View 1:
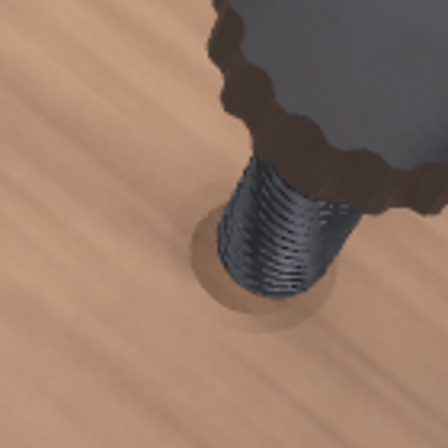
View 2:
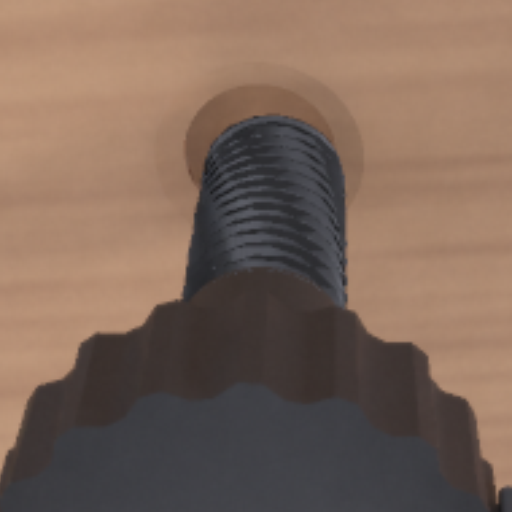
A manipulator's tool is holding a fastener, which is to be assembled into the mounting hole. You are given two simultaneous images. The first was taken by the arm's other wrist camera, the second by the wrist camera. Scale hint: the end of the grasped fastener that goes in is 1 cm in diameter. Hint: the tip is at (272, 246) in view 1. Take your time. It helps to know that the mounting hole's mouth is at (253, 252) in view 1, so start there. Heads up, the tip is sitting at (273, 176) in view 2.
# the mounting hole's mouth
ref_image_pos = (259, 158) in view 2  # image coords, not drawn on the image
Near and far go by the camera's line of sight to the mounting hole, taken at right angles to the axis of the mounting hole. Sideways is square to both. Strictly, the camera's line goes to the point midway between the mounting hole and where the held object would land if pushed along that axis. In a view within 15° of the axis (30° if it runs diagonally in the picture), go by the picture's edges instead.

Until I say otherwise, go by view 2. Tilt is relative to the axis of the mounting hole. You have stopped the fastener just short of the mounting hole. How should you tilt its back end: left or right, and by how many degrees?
Left, 2°
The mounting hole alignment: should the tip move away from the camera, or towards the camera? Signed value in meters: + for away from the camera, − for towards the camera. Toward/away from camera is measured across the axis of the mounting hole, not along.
0.0004
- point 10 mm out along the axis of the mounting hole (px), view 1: (275, 204)
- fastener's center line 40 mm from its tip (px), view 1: (400, 20)
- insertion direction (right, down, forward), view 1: [-0.09, 0.47, 0.88]
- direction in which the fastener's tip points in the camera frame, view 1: [-0.11, 0.44, 0.89]
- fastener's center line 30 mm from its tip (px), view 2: (255, 437)
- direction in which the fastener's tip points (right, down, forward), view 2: [-0.04, -0.46, 0.89]
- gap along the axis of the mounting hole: 0.0031 m
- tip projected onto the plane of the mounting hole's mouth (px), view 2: (276, 156)
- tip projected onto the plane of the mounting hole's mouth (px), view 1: (265, 260)
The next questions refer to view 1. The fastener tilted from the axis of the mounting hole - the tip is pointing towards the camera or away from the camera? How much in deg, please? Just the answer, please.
away, 1 degree
